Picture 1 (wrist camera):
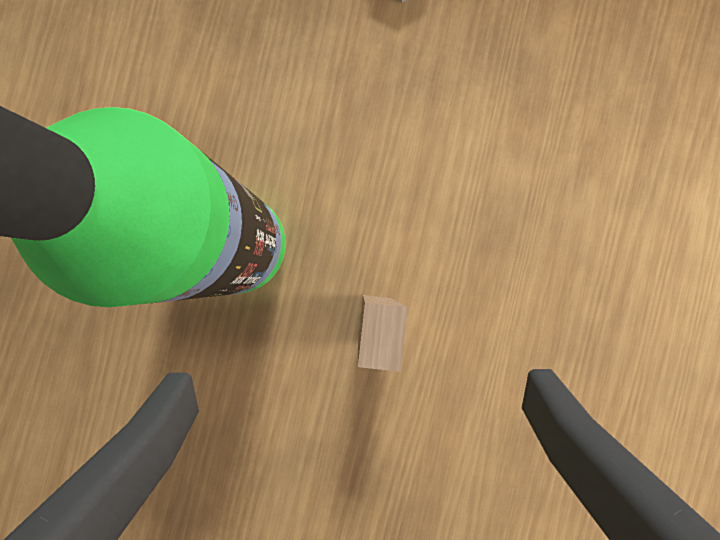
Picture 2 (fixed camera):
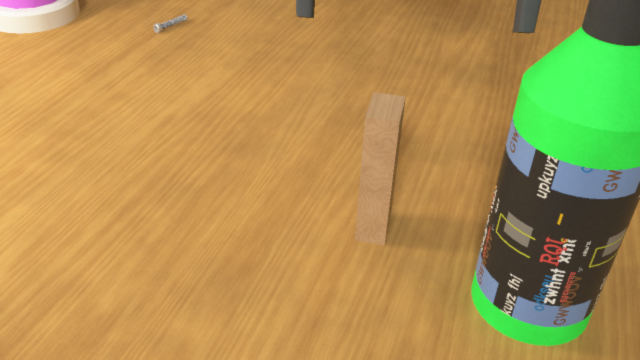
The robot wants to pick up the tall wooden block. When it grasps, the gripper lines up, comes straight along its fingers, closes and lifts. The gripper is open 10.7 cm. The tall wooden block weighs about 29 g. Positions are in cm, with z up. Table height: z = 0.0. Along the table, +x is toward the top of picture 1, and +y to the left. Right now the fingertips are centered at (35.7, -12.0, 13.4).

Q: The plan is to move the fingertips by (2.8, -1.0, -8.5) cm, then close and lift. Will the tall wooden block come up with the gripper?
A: Yes

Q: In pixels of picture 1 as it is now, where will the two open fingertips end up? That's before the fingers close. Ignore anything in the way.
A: (279, 296) and (478, 294)
